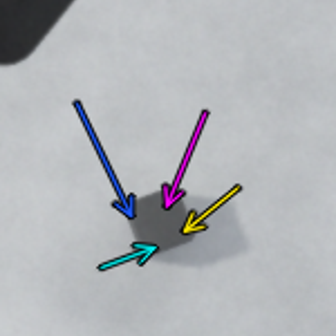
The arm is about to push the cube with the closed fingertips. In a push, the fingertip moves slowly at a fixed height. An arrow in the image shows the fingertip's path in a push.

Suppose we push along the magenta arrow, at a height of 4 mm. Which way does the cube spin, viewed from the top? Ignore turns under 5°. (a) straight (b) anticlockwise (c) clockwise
a
